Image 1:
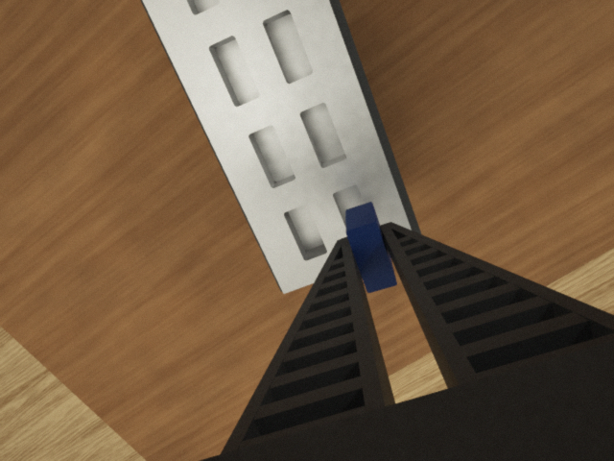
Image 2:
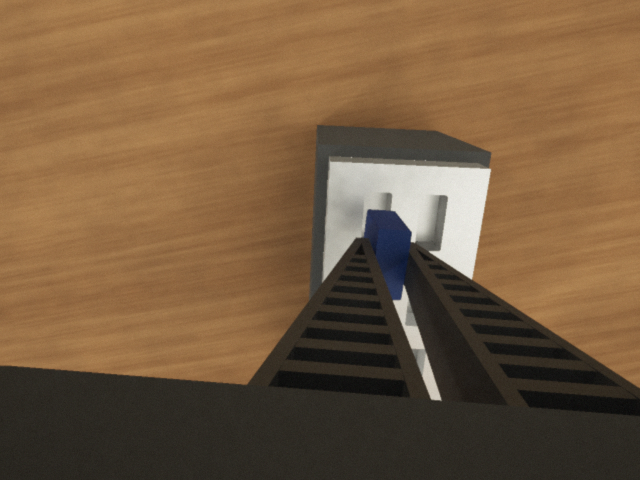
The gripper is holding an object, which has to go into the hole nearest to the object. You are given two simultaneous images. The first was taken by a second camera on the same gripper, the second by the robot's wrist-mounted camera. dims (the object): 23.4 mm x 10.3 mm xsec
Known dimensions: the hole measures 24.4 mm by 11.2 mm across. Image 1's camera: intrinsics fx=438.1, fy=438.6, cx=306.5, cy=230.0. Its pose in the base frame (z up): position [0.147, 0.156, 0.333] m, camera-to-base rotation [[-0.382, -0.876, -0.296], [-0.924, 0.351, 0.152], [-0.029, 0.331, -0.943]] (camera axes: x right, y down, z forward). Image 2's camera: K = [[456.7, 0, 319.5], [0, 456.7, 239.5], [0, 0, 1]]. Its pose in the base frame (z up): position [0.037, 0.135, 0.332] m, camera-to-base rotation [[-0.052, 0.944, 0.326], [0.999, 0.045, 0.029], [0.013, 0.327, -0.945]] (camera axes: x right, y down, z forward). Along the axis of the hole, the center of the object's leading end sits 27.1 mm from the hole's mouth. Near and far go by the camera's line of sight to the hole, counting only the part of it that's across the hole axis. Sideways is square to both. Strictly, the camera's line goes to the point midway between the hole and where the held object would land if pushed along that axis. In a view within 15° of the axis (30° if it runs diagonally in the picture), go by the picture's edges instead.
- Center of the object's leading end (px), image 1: (368, 234)
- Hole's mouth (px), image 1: (354, 214)
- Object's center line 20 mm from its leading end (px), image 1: (371, 256)
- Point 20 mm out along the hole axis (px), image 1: (358, 230)
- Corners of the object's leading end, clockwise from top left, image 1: (344, 210), (372, 201), (390, 257), (364, 265)
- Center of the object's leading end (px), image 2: (377, 241)
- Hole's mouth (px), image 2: (376, 221)
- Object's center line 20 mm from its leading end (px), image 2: (389, 263)
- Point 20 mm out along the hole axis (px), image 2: (383, 236)
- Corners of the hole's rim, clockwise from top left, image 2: (365, 191), (392, 192), (386, 249), (360, 248)
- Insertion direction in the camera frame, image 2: [-0.01, -0.33, 0.94]
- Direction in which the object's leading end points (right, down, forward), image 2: [-0.06, -0.33, 0.94]
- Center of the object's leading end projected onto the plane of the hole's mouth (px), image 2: (368, 219)
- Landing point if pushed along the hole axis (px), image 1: (361, 212)
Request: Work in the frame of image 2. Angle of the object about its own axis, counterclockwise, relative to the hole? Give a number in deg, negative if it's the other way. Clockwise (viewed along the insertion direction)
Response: -2
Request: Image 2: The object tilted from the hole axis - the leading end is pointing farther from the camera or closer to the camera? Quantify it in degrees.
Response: Closer, 2°
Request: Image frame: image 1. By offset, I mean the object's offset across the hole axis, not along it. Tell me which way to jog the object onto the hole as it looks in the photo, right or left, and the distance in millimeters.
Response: Left, 3.2 millimeters
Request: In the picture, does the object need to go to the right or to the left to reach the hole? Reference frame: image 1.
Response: It needs to go to the left.
